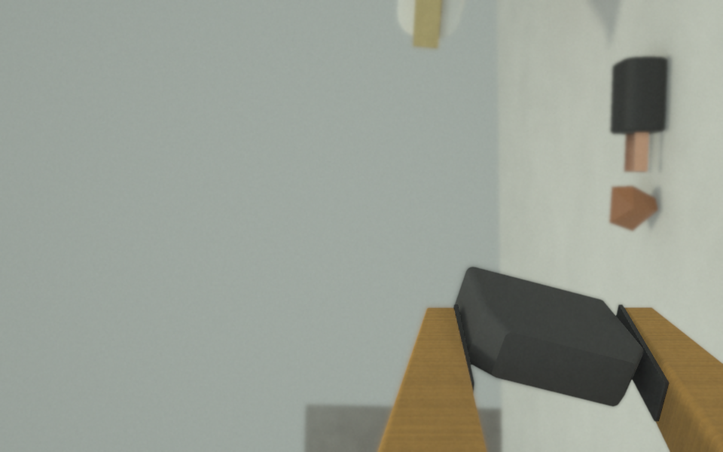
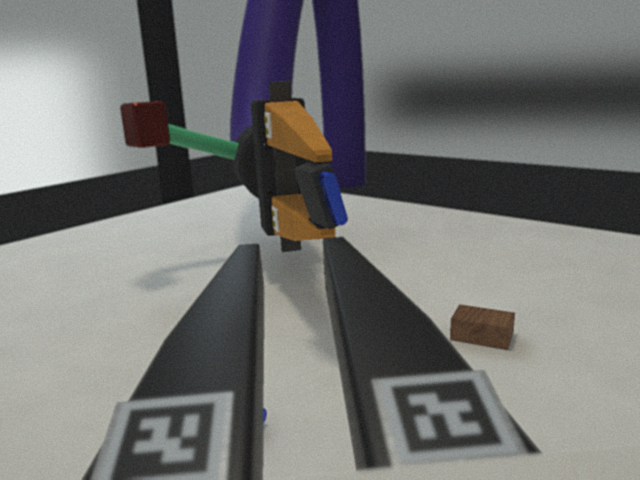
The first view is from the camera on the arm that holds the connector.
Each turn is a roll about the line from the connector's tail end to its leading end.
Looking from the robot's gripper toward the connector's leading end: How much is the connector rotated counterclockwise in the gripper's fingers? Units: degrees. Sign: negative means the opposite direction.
-15.3

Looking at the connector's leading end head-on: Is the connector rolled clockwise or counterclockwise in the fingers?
Counterclockwise

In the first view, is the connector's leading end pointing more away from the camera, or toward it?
Away
